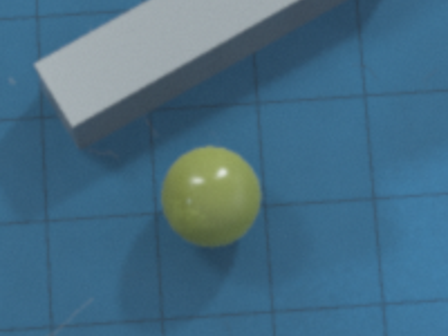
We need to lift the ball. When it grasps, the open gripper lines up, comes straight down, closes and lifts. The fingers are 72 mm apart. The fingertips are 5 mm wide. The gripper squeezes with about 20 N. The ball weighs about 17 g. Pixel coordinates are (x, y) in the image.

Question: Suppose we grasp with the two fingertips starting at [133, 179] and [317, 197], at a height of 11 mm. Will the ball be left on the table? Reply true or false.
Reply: false
